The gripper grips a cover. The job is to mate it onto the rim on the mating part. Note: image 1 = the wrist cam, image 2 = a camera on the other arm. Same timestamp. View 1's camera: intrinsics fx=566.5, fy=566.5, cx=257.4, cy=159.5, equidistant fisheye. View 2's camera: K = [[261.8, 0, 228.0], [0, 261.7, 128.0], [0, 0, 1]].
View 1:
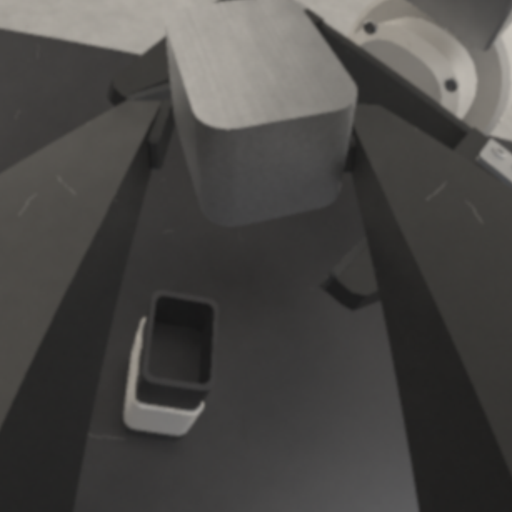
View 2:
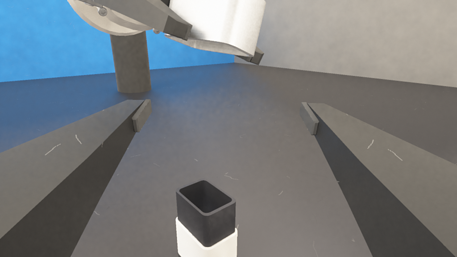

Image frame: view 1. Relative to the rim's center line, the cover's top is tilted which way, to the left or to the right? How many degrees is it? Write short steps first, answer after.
Bottom at (251, 148)
20 mm back along its center line: (253, 51)
If it were straight, that would be at (290, 56)
The difference has a component of 35.6 px to the left
At about 6.66 px/mm, that's 35.6 / 6.66 = 5.3 mm
Its top leans asin(5.3 / 20) = 15° that way, so its bottom points to the right
So: Left, 15 degrees
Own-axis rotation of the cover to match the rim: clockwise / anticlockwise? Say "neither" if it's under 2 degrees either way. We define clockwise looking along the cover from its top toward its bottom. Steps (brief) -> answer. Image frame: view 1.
Across its bottom, its midline runs from (186, 160) to (314, 136)
Matched to the rim, that would run from (185, 147) to (318, 149)
So it's rolled about 17° anticlockwise
So: Clockwise
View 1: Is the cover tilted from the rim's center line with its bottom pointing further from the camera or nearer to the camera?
Further
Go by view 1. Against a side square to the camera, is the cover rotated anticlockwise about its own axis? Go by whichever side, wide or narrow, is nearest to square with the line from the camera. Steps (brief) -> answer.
Across its bottom, its midline runs from (186, 160) to (314, 136)
Square to the camera, that would run from (185, 147) to (318, 149)
So it's rolled about 17° anticlockwise
So: Yes
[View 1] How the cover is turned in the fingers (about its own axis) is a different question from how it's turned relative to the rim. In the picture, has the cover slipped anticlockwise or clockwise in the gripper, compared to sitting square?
anticlockwise
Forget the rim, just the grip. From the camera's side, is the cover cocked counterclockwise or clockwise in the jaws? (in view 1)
counterclockwise
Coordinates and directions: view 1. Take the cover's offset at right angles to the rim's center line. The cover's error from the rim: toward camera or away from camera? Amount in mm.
Away from camera, 2.3 mm.
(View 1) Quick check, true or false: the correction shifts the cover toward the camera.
True
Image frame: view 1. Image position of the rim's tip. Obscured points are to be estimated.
(182, 338)
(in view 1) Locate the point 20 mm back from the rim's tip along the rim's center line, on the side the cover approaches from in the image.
(198, 302)
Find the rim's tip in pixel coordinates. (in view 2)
(204, 195)
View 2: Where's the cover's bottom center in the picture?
(209, 46)
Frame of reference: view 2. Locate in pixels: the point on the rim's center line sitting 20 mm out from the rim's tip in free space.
(203, 157)
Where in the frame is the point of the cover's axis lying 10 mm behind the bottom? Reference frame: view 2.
(214, 20)
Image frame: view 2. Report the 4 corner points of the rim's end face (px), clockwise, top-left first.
(173, 189), (204, 177), (238, 201), (205, 217)
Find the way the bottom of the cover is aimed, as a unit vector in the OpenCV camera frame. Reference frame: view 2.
[-0.22, 0.96, 0.15]
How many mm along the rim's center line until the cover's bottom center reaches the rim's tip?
68.4 mm
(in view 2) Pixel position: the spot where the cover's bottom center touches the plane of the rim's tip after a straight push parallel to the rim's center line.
(211, 196)
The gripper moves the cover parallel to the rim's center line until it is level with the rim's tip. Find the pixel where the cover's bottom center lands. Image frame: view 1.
(176, 327)
